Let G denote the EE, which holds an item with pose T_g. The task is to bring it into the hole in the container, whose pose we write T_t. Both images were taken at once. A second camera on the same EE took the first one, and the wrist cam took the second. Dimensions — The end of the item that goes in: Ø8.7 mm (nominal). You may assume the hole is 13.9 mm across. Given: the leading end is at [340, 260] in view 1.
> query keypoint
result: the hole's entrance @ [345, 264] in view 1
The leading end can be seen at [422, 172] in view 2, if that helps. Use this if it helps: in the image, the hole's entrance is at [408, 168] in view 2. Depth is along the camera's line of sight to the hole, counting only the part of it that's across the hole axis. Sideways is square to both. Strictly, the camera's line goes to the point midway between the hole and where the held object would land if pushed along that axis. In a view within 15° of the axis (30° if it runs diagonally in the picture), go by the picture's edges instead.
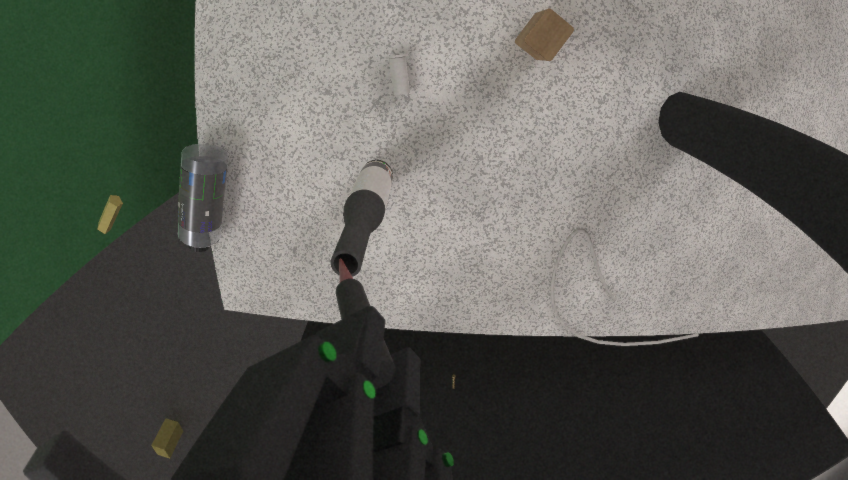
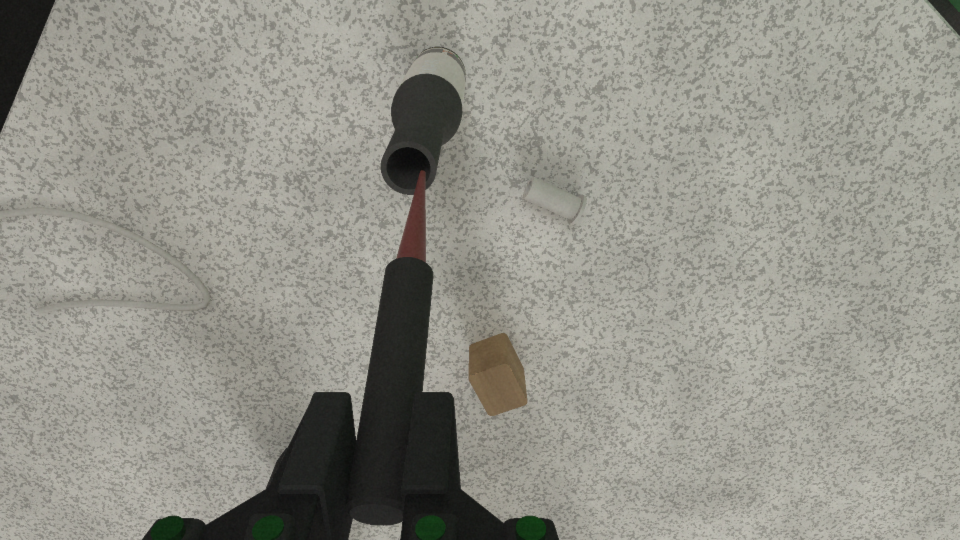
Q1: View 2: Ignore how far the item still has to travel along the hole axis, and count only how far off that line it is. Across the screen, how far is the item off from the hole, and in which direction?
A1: 5 mm to the right
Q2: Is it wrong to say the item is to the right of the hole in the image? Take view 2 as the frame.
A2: No
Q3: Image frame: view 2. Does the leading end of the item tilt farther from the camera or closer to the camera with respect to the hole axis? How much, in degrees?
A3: closer, 18.9°
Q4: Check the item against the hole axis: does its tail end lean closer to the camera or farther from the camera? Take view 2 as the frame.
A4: farther
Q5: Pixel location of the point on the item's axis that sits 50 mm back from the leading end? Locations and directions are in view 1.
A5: [351, 298]
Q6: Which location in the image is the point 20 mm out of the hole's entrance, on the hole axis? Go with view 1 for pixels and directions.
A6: [339, 283]
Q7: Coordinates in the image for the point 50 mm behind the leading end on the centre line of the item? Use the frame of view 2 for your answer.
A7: [406, 294]
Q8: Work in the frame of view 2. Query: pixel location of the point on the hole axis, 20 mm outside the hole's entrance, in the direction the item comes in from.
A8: [401, 190]
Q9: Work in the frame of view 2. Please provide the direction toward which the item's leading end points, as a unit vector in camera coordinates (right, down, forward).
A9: [0.02, -0.73, 0.69]
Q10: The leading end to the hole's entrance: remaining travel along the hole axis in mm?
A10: 3 mm
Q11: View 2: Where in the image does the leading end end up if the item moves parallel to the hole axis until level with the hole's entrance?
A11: [423, 169]
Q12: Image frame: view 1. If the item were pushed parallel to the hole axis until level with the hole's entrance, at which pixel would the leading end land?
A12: [341, 257]
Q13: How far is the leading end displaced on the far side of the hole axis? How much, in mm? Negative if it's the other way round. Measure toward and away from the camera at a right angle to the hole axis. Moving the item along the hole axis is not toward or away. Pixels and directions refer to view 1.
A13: -3
